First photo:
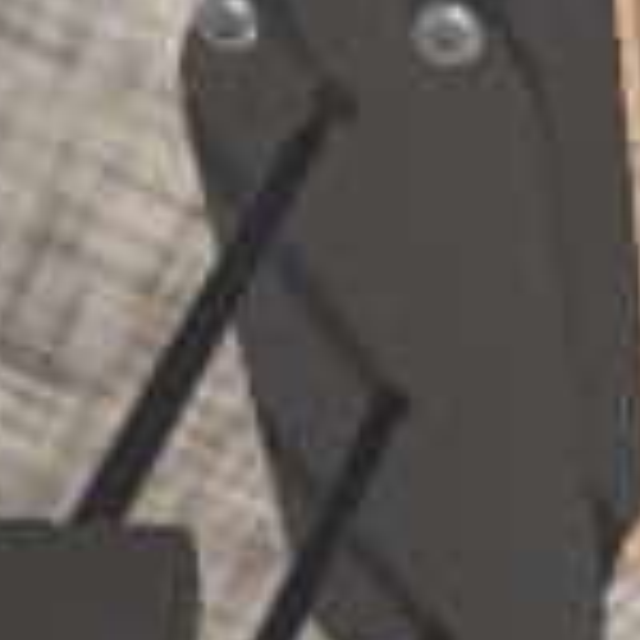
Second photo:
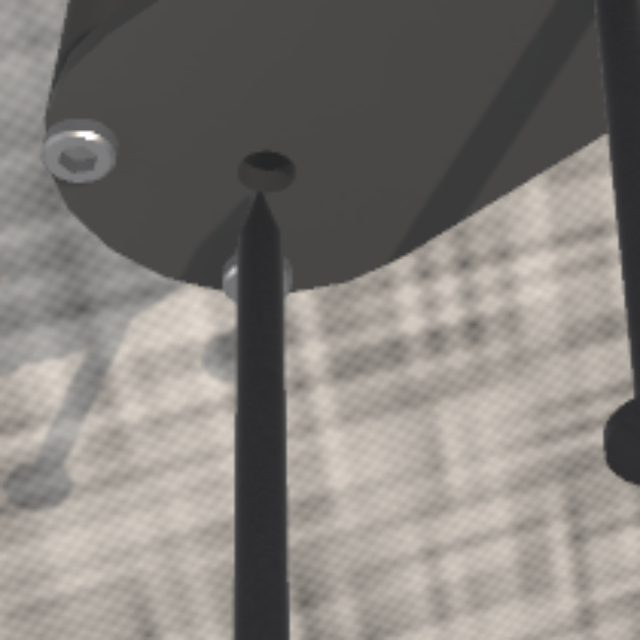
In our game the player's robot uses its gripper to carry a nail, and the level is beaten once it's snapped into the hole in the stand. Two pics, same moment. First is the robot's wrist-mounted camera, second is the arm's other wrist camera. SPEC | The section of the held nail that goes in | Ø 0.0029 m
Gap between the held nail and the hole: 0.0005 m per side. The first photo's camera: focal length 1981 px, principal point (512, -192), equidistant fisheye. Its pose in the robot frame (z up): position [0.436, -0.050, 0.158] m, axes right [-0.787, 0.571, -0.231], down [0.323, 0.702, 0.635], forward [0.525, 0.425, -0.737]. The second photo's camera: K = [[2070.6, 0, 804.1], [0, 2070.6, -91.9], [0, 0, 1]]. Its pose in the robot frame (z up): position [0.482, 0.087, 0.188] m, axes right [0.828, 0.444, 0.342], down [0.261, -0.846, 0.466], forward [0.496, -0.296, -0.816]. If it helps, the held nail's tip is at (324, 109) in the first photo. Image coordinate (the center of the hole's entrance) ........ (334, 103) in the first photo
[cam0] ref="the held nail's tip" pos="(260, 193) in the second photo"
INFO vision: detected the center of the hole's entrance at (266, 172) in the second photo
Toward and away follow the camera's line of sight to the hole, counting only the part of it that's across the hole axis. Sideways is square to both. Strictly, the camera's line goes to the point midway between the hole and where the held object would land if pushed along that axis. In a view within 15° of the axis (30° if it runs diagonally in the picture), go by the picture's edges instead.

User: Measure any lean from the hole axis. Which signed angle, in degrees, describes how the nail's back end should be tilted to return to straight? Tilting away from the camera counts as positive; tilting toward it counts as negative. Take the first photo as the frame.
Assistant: -4°

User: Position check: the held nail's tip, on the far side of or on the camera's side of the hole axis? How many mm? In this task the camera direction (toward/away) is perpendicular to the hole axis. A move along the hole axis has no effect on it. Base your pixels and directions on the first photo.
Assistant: 0 mm

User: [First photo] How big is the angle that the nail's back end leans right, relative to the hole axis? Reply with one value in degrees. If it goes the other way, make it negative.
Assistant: 2

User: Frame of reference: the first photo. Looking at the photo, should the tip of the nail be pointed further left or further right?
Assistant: It should be pointed further right.
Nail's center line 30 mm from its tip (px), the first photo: (155, 414)
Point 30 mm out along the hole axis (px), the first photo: (164, 378)
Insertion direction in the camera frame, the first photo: [0.26, -0.43, 0.86]
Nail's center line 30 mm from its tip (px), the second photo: (261, 573)
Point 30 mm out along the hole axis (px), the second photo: (235, 560)
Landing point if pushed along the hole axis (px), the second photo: (261, 176)
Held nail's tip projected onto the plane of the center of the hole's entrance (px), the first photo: (332, 97)

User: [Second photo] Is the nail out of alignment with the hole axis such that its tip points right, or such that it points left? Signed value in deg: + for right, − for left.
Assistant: -3

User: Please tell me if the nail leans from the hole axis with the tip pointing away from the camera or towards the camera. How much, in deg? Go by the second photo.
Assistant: Away, 3°
